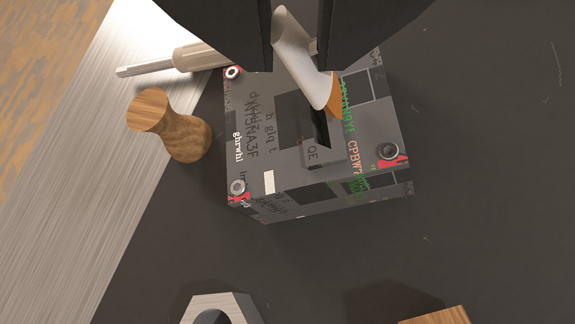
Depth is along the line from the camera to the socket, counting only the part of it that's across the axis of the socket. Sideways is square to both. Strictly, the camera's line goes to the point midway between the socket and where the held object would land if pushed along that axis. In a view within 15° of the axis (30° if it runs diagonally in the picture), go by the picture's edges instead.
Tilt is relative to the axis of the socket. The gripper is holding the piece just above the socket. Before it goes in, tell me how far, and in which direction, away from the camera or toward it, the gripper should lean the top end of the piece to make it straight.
14 degrees, toward the camera
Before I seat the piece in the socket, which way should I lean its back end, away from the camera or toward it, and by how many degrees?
Toward the camera, by 14 degrees.
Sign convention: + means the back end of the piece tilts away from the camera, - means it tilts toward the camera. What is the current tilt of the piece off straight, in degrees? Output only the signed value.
+14
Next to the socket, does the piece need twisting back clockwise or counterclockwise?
counterclockwise
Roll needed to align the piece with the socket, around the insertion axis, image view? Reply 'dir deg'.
ccw 6
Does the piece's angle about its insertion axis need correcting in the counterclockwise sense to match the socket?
Yes.
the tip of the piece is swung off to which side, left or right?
right
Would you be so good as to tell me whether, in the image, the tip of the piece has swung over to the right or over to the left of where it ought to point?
It has swung 8° over to the right.
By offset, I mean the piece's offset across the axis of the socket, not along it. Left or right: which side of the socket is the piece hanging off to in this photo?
right
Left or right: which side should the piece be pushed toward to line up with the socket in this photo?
left
